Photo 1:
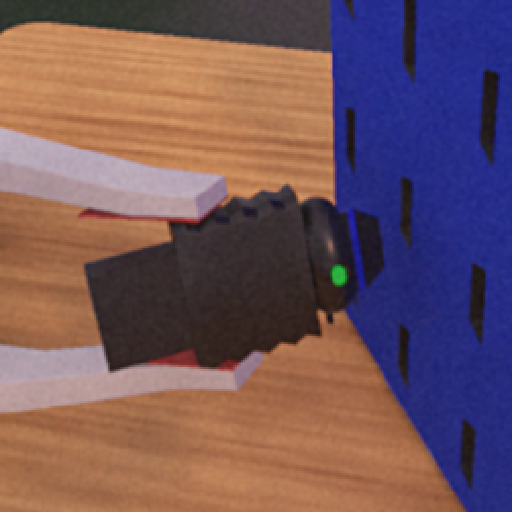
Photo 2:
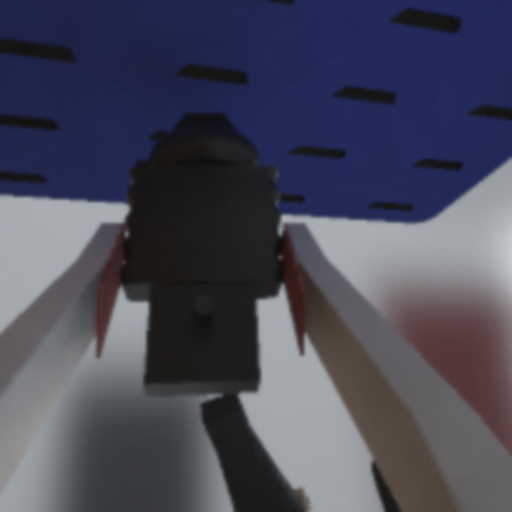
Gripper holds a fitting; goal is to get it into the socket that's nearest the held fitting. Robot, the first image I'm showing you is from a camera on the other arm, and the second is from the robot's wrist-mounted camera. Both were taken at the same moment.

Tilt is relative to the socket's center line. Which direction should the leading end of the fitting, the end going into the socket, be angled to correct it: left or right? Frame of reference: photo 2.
left

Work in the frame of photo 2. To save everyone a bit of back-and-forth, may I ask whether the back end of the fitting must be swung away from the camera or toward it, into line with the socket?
Away

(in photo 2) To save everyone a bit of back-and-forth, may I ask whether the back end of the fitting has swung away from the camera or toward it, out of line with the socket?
Toward

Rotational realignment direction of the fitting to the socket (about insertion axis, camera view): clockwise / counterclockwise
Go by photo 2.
clockwise

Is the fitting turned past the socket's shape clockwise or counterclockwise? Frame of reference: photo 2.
counterclockwise

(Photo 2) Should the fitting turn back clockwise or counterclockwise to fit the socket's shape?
clockwise

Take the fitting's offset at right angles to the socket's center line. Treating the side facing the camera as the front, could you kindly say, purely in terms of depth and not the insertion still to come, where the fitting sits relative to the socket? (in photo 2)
Behind it

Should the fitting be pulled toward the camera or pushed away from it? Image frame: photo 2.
pulled

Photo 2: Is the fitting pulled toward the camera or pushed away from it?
pushed

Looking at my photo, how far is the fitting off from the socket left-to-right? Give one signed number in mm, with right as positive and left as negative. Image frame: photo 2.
-3.4 mm

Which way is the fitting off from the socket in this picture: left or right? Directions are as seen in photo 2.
left
